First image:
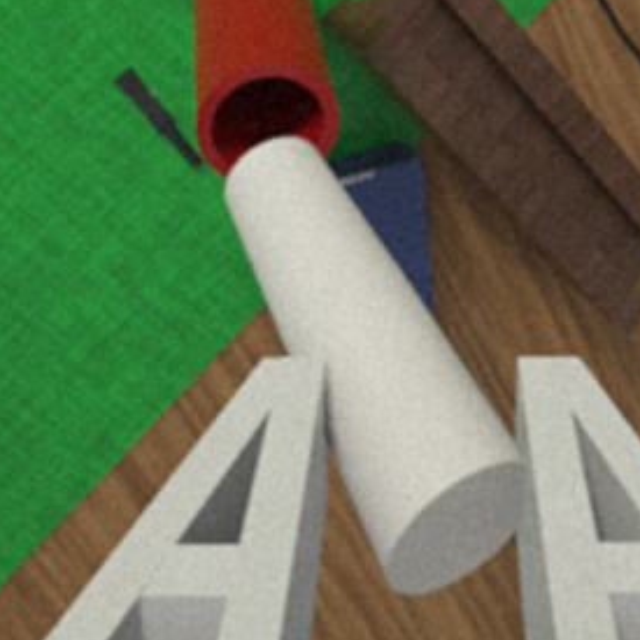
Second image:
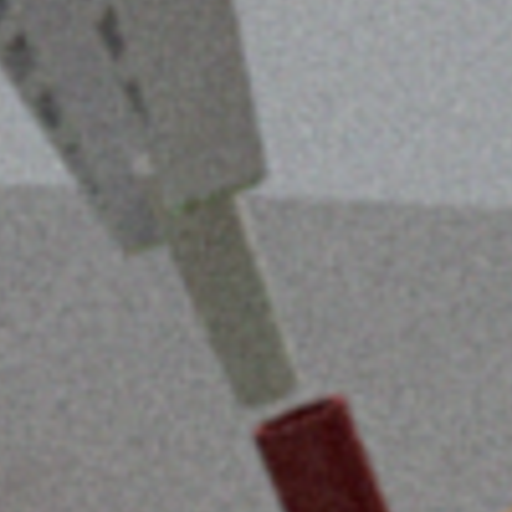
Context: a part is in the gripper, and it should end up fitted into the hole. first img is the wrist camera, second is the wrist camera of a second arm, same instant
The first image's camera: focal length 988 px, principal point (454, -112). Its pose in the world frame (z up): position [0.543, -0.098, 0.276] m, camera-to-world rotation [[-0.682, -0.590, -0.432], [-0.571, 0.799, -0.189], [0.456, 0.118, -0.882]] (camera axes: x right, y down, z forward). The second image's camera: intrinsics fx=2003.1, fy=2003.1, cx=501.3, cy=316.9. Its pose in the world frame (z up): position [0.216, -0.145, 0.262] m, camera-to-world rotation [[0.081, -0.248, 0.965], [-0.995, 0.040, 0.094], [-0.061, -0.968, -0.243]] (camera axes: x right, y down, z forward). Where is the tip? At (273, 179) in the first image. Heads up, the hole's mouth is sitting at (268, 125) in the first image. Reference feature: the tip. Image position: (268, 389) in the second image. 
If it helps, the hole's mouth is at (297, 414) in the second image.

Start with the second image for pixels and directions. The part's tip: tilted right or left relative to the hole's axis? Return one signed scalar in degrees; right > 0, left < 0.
-1

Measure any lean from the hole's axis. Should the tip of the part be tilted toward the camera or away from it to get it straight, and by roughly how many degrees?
Toward the camera, 17°

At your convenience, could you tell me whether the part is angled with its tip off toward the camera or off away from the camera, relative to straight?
Away

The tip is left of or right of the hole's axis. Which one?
Left

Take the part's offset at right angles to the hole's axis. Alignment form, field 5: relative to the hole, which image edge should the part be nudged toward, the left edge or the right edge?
Right edge

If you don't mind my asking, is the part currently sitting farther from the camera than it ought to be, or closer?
closer

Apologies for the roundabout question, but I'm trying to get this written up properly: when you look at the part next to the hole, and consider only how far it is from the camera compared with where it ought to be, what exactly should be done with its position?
Move it farther from the camera
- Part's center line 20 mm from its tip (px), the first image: (354, 326)
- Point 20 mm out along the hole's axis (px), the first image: (285, 250)
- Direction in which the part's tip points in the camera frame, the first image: [-0.49, -0.41, 0.77]
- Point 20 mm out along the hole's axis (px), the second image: (247, 289)
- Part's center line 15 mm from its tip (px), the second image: (234, 301)
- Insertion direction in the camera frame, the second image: [0.35, 0.92, 0.17]
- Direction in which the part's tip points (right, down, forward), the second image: [0.27, 0.85, 0.45]
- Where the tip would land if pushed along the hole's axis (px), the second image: (281, 422)
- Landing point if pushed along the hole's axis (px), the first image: (269, 149)

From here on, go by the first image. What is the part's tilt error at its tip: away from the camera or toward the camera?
The tip is off by 8° toward the camera.
